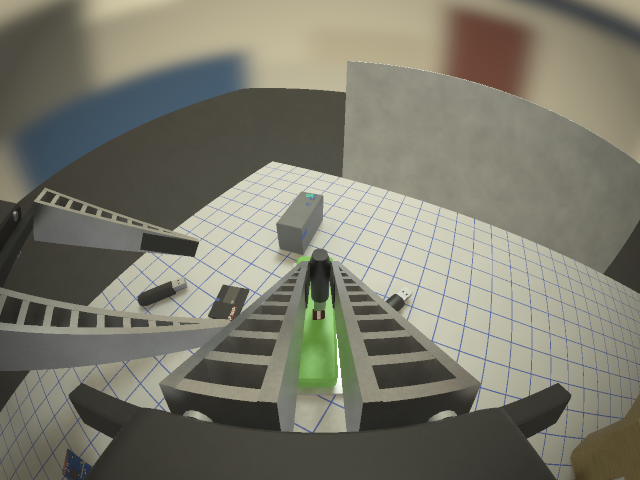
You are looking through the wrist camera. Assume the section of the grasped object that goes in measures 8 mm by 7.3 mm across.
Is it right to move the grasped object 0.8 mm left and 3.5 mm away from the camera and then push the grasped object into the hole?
Not yet. That move goes the wrong way. Move the grasped object 0.8 mm left and 3.5 mm toward the camera. Then push it straight in.
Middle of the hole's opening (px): (318, 314)
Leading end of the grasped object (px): (319, 305)
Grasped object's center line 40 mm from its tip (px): (320, 264)
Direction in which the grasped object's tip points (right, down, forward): [0.00, 0.74, 0.67]
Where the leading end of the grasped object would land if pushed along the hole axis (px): (319, 309)
